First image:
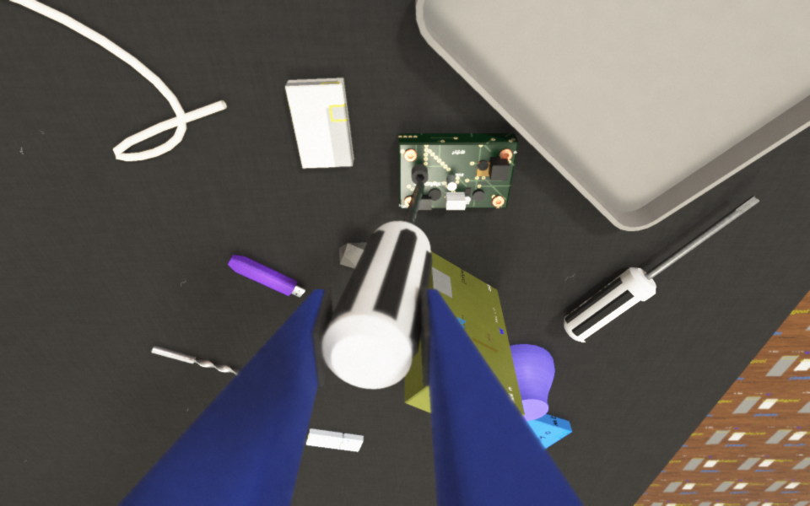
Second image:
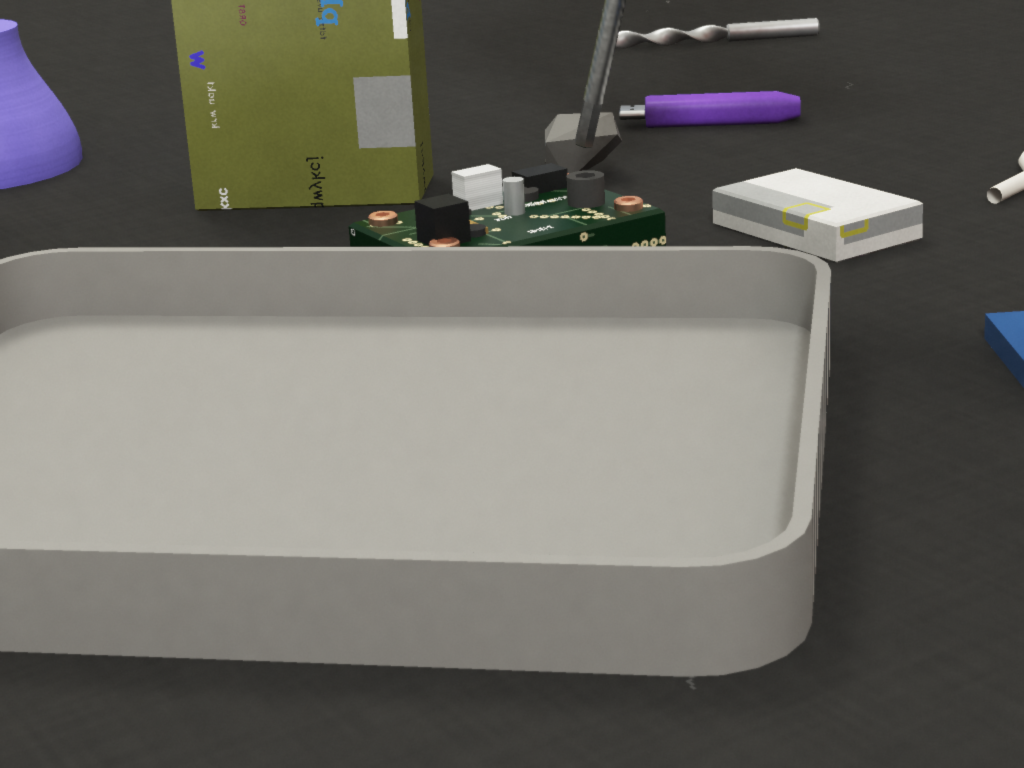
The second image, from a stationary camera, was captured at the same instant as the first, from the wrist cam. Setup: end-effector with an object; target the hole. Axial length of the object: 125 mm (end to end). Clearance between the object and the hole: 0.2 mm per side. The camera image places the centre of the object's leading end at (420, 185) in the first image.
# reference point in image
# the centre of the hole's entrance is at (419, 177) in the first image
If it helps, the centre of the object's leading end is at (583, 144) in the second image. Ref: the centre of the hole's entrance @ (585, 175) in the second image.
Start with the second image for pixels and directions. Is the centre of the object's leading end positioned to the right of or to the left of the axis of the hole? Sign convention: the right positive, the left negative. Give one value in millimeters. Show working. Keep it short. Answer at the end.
Tip at (583, 144), hole at (585, 175)
Gap along the axis ≈ 6.7 mm
Pushed straight in, it lands at (584, 175)
Its miss has a component of 0.5 px to the left
Scale that way ≈ 4.71 px/mm
Offset = 0.5 / 4.71 = 0.1 mm
Final answer: -0.1

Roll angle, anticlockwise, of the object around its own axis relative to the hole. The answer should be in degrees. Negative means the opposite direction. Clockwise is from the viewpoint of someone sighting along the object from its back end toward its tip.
0

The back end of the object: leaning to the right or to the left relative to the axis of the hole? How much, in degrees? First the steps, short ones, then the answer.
Tip at (583, 144)
30 mm back along its center line: (613, 9)
If it were straight, that would be at (577, 2)
The difference has a component of 35.6 px to the right
At about 4.89 px/mm, that's 35.6 / 4.89 = 7.3 mm
Its back end leans asin(7.3 / 30) = 14° that way, so its tip points to the left
Final answer: 14 degrees right

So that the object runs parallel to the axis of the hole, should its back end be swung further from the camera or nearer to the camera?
Further

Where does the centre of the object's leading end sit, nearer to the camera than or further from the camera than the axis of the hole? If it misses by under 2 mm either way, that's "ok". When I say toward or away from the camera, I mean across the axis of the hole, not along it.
ok
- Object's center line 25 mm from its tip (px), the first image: (414, 203)
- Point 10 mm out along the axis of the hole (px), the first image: (420, 189)
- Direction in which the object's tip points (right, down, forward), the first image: [0.13, -0.44, 0.89]
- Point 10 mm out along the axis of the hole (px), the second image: (583, 129)
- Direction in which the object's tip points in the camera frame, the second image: [-0.19, 0.86, 0.48]
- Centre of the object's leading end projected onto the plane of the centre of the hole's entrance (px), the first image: (419, 178)

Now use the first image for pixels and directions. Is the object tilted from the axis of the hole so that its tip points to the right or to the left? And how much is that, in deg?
6 degrees right

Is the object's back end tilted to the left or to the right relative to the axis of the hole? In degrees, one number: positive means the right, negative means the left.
-6
